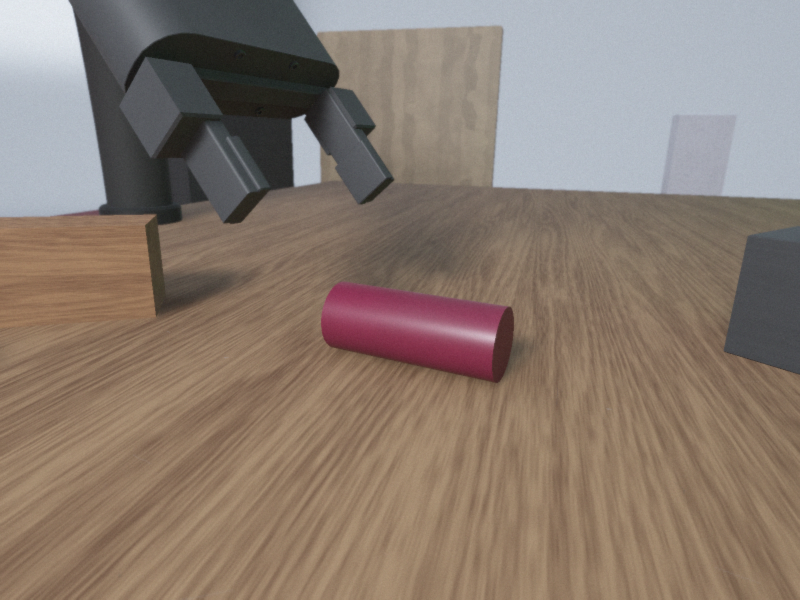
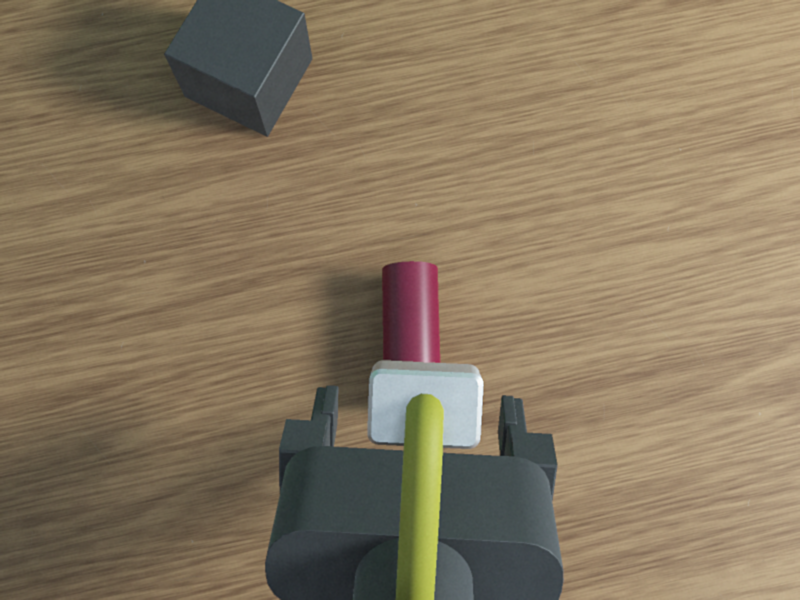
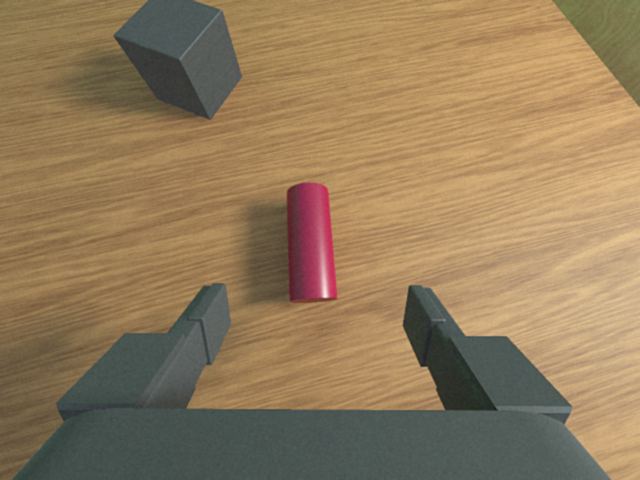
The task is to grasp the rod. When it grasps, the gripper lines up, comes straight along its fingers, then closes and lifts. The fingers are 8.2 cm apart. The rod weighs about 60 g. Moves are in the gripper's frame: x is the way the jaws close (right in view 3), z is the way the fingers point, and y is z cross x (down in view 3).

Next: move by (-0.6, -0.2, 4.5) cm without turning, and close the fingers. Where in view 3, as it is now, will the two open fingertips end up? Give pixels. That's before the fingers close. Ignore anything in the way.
(242, 258) and (374, 259)

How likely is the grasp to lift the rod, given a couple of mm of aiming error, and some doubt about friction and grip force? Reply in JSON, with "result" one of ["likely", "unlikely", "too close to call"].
{"result": "unlikely"}

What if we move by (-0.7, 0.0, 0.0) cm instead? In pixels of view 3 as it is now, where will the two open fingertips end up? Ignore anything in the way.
(213, 305) and (390, 307)

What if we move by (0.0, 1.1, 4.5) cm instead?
(253, 276) and (381, 277)
